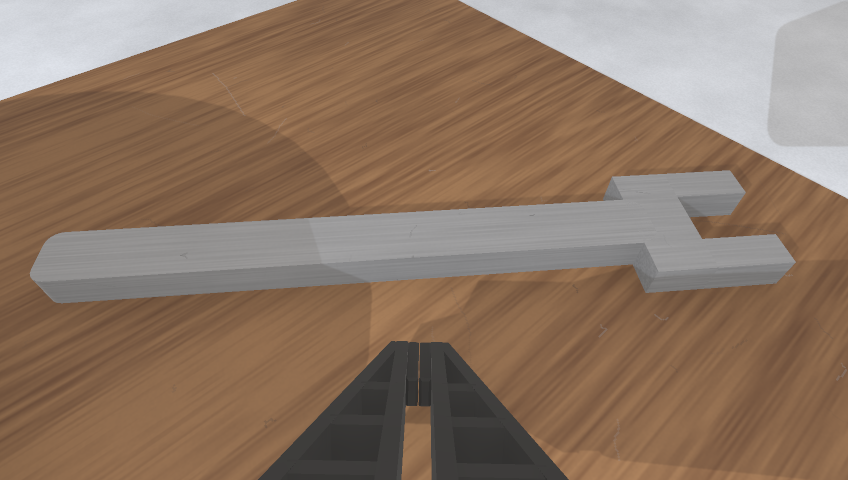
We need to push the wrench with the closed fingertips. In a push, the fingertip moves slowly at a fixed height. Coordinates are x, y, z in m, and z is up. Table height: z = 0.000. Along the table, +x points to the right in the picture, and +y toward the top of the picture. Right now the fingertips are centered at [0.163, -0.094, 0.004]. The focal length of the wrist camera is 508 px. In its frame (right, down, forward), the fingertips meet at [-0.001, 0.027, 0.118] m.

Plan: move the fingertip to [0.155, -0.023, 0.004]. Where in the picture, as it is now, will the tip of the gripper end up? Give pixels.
[395, 153]

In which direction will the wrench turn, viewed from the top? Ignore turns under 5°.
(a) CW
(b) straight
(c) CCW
a
